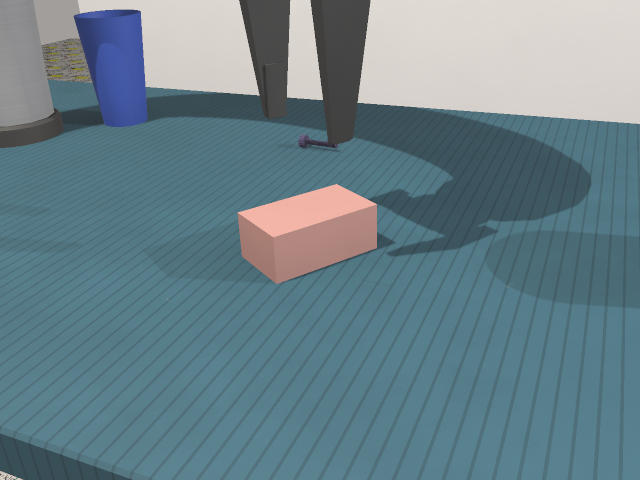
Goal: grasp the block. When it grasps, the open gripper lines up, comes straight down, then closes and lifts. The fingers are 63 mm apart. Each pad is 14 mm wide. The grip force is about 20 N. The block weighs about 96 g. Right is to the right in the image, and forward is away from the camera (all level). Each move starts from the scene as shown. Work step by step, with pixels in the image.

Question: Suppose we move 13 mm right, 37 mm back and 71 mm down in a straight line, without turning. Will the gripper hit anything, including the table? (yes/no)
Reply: Path of the gripper's tip: (305, 128) to (331, 259)
Height above the table: 81 mm to 10 mm
After 57 mm, a finger hits the block at (302, 200).
Answer: yes

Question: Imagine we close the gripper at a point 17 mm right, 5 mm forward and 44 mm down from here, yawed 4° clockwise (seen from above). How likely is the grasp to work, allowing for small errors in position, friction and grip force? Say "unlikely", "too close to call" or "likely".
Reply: Open fingertips: (310, 178) and (363, 208)
Their height above the table: 36 mm
Way in: clear.
Between the pads: nothing. They close 5 mm short of it.
Answer: unlikely

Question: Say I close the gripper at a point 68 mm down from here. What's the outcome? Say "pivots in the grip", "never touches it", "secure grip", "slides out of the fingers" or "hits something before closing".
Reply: Open fingertips: (284, 213) and (339, 246)
Their height above the table: 13 mm
Way in: clear.
The fingers overlap it by 19 mm from their tips.
Width at the pads: 44 mm
Once gripped, the pads press on it head-on.
Weight: about 96 g
Center of mass: (308, 230), 6 mm horizontally from the middle of where it's gripped
The pads can hold that.
Answer: secure grip

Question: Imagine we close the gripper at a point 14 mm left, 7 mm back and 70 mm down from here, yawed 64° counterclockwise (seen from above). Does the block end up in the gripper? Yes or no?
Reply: Open fingertips: (240, 241) and (336, 231)
Their height above the table: 11 mm
Way in: a finger hits the block at (340, 207).
Answer: No

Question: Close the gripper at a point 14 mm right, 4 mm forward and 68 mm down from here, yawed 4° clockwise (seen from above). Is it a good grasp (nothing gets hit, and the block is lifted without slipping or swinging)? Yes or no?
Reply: Open fingertips: (307, 210) and (358, 243)
Their height above the table: 12 mm
Way in: clear.
The fingers overlap it by 19 mm from their tips.
Width at the pads: 44 mm
Once gripped, the pads press on it head-on.
Weight: about 96 g
Center of mass: (308, 230), 19 mm horizontally from the middle of where it's gripped
The pads can hold that.
Answer: Yes

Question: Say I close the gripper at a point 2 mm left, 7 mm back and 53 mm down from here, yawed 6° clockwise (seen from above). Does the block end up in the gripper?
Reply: Open fingertips: (283, 196) and (330, 230)
Their height above the table: 28 mm
Way in: clear.
The fingers overlap it by 3 mm from their tips.
Width at the pads: 45 mm
Once gripped, the pads press on it head-on.
Weight: about 96 g
Center of mass: (308, 230), 0 mm horizontally from the middle of where it's gripped
The pads can hold that.
Answer: Yes.

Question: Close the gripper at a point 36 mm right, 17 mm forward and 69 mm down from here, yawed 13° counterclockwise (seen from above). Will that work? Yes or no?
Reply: Open fingertips: (328, 207) and (401, 230)
Their height above the table: 12 mm
Way in: clear.
The fingers overlap it by 20 mm from their tips.
They meet a corner or a slope.
That's too steep for friction to hold.
Answer: No
